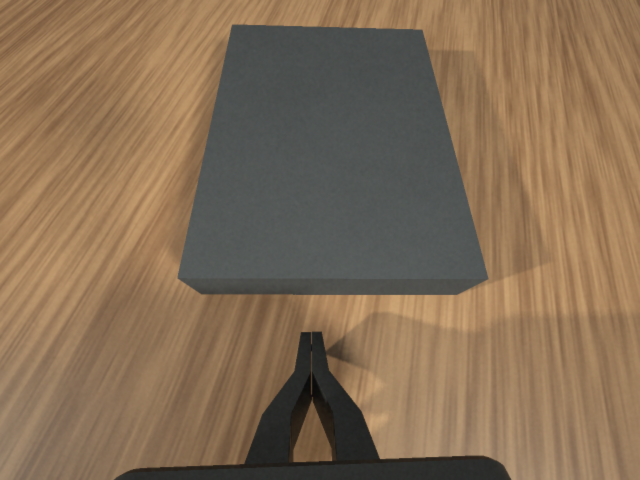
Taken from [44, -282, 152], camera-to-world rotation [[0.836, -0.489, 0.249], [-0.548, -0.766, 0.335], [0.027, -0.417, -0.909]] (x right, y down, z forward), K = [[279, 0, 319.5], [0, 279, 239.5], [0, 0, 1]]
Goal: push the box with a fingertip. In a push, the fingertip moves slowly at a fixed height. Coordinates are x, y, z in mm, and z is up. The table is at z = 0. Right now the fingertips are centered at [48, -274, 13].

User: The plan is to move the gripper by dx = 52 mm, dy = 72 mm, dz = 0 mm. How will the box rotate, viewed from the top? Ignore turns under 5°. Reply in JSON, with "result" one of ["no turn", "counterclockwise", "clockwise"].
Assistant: {"result": "no turn"}
